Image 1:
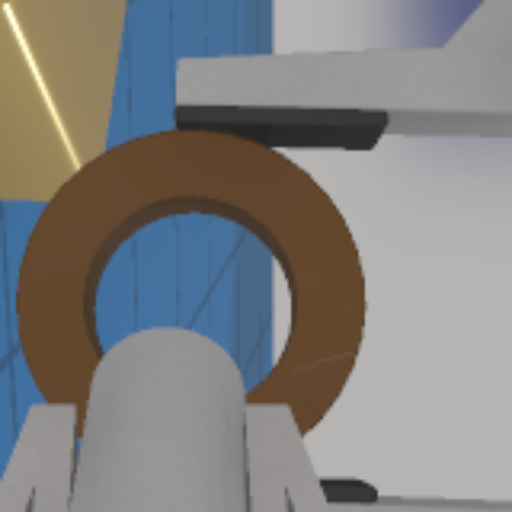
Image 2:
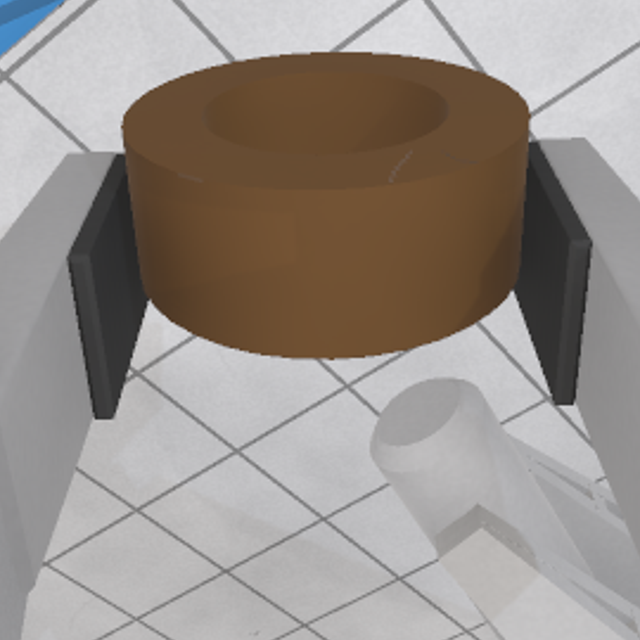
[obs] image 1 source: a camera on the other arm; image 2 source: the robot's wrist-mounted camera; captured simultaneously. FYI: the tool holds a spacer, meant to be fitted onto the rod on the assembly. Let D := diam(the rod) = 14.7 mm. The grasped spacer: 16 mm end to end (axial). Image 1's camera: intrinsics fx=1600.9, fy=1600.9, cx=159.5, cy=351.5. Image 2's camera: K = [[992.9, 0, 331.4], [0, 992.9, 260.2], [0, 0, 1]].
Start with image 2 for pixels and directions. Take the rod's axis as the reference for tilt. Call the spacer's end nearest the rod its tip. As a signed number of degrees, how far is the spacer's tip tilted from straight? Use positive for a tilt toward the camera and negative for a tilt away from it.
-8.1°

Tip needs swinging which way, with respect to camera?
Toward the camera.

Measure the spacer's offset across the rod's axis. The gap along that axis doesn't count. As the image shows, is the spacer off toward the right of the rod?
Yes

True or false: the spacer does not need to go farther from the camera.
False

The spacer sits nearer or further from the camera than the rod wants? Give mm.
Nearer, 2 mm.

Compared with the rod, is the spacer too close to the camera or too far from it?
Too close

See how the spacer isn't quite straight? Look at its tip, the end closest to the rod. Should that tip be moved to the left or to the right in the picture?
Right
